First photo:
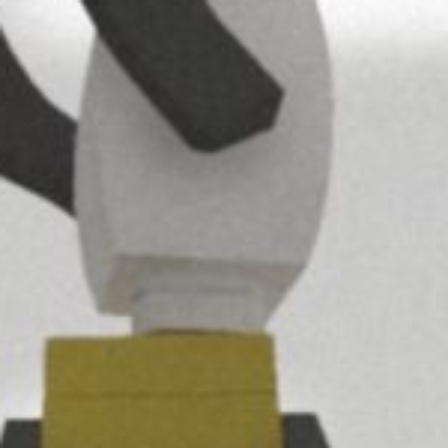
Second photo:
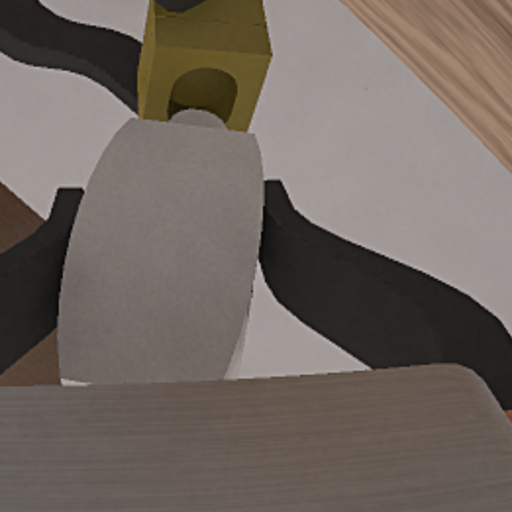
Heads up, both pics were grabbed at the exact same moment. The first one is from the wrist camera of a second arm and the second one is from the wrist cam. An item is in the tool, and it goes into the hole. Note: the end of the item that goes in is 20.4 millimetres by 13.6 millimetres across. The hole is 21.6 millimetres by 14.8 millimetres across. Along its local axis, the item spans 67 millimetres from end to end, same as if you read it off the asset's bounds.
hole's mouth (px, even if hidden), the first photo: [159, 379]
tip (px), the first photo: [198, 343]
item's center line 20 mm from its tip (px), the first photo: [197, 222]
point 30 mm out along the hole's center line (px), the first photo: [154, 217]
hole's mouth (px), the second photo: [201, 101]
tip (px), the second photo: [197, 138]
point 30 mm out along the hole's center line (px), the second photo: [211, 211]
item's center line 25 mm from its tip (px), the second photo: [178, 229]
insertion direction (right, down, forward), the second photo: [-0.05, -0.80, 0.60]
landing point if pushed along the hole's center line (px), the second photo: [196, 119]
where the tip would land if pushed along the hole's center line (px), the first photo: [199, 377]
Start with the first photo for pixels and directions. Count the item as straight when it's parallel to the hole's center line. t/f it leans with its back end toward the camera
true
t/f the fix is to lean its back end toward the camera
false
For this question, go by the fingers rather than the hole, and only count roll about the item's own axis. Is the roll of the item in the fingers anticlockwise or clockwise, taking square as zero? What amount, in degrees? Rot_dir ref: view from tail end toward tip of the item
0 degrees
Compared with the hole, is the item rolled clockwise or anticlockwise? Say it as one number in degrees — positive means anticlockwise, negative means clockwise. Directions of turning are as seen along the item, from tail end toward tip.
9
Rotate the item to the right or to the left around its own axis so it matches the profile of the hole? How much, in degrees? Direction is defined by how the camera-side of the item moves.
9 degrees left
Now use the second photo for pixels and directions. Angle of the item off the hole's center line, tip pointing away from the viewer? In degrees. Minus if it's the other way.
1
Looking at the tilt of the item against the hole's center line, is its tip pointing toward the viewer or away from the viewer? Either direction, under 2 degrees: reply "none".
none
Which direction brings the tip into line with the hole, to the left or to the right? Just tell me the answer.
right
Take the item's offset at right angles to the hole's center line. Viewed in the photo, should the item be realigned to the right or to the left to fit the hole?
Right
